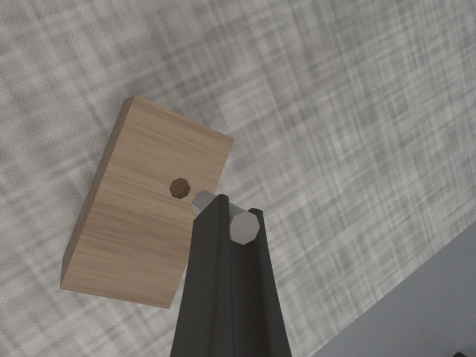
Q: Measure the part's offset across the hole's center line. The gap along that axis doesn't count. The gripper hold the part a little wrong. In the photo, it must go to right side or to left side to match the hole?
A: Right side

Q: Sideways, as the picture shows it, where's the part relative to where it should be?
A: Too far left

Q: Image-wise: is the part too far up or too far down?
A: Too far up

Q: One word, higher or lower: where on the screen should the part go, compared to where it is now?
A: lower

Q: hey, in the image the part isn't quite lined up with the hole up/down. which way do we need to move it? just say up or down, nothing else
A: down
